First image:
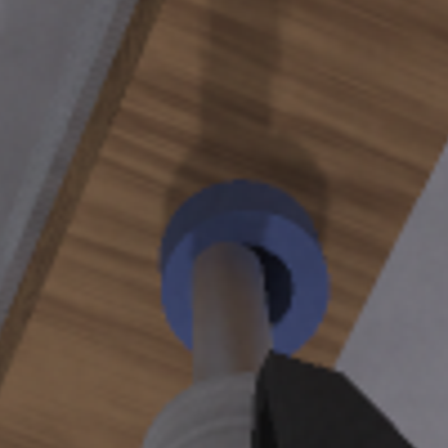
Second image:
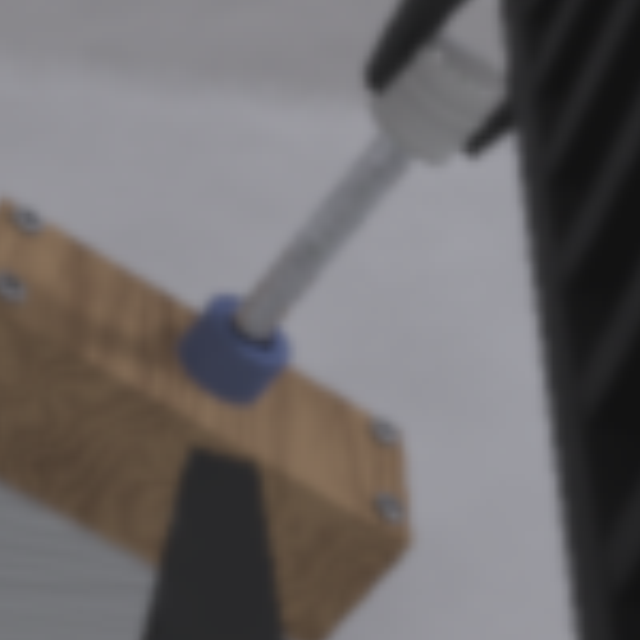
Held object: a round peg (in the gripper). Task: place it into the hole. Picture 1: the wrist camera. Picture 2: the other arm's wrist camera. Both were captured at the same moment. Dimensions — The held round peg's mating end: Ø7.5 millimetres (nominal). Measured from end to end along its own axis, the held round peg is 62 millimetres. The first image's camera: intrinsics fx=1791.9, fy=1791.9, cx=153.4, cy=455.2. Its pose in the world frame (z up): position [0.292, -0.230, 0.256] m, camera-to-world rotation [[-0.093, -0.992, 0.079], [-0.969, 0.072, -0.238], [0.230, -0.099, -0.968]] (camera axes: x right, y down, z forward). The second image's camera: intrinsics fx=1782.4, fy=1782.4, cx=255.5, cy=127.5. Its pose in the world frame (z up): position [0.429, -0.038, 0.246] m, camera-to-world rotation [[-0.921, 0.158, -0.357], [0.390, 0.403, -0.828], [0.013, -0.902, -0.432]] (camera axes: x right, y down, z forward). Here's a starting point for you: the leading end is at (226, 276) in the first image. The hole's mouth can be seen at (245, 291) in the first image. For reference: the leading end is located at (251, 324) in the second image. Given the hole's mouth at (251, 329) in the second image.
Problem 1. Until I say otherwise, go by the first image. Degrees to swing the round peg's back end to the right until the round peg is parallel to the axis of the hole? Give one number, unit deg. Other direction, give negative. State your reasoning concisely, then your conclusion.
Leading end at (226, 276)
30 mm back along its center line: (236, 389)
If it were straight, that would be at (244, 393)
The difference has a component of 7.9 px to the left
At about 11.39 px/mm, that's 7.9 / 11.39 = 0.7 mm
Its back end leans asin(0.7 / 30) = 1° that way, so its leading end points to the right
Final answer: 1
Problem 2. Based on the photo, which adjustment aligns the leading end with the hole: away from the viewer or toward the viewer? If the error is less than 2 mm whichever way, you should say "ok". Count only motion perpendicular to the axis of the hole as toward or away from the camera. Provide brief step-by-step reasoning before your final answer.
The first image: leading end at (226, 276), hole at (245, 291)
The second image: leading end at (251, 324), hole at (251, 329)
Let g be the gap along the axis, d the offset away from the first image's camera, and s the offset to the right in the first image
s ≈ -1.7 mm
In the first image it looks -1.8 mm out along the axis: 0.35 g + 0.93 d + 0.01 s = -1.8
In the second image it looks 0.8 mm out along the axis: 0.89 g + 0.35 d + 0.28 s = 0.8
Solving: g = 2.6 mm, d = -2.9 mm
Final answer: Away
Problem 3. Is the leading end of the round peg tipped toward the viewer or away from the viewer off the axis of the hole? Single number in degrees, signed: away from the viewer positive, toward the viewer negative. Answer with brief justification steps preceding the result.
Leading end at (226, 276)
30 mm back along its center line: (236, 389)
If it were straight, that would be at (244, 393)
The difference has a component of 5.7 px toward the viewer
At about 10.41 px/mm, that's 5.7 / 10.41 = 0.5 mm
Its back end leans asin(0.5 / 30) = 1° that way, so its leading end points away from the viewer
Final answer: 1
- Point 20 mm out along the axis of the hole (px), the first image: (258, 365)
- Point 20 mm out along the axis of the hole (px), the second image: (316, 248)
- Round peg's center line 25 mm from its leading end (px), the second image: (334, 222)
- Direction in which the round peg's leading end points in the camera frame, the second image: [-0.56, 0.73, 0.40]
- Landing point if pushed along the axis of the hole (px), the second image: (243, 334)
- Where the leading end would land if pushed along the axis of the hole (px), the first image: (225, 267)
